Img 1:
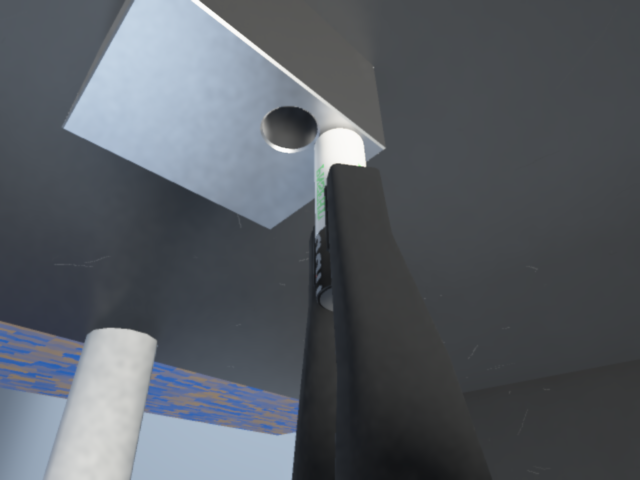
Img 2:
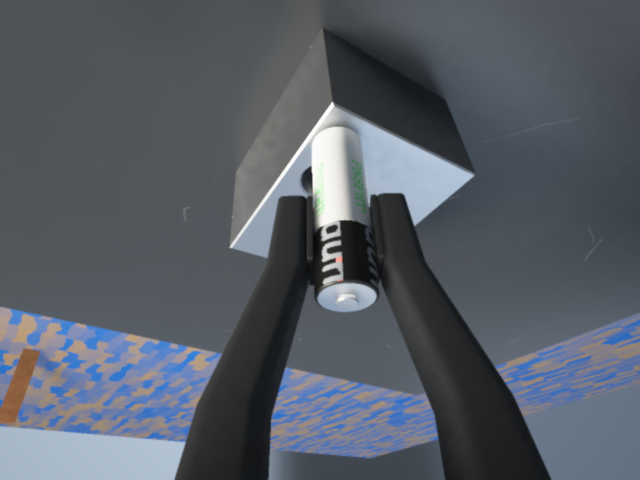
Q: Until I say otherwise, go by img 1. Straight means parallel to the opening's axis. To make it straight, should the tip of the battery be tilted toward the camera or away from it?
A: The tip should be tilted 3° toward the camera.
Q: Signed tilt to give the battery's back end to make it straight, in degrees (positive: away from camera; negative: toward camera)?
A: +3°
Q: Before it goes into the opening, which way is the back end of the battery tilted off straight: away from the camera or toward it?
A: The back end is tilted 3° toward the camera.
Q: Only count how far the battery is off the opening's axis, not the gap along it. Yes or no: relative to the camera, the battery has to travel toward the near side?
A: Yes
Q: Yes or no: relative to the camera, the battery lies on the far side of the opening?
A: Yes
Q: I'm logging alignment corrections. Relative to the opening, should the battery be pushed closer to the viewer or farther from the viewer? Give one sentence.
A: It should be pushed closer to the viewer.
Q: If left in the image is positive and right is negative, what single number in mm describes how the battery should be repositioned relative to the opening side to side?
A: +14 mm
